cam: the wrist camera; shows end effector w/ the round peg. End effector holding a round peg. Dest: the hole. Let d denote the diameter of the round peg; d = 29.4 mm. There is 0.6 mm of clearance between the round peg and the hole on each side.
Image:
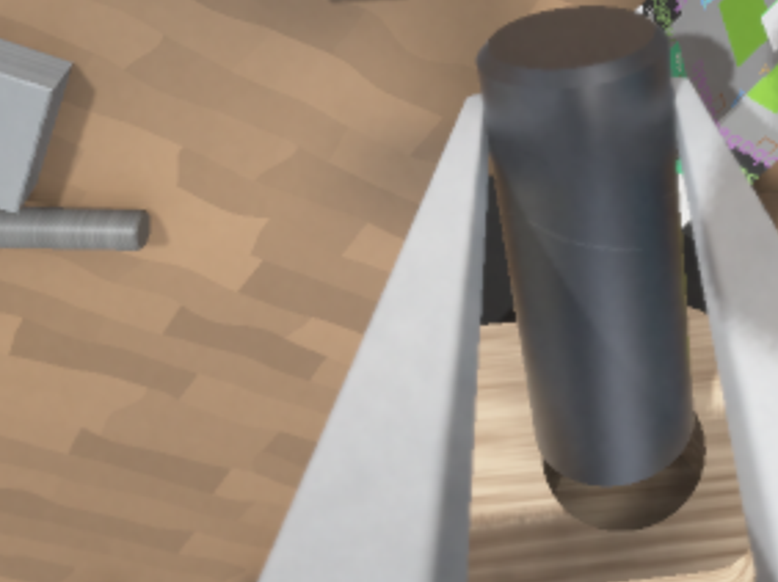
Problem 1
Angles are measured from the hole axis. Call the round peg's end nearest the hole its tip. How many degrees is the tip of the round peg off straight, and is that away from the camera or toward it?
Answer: 13.0°, toward the camera

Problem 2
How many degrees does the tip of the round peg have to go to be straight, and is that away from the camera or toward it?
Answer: 13.0°, away from the camera

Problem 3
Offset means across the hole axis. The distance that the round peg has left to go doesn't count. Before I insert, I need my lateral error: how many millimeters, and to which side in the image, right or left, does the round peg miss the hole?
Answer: 1.2 mm, left

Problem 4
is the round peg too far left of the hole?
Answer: yes

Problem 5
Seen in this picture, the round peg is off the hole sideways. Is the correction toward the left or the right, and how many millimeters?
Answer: Toward the right, 1.2 mm

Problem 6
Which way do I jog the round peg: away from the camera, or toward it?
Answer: toward
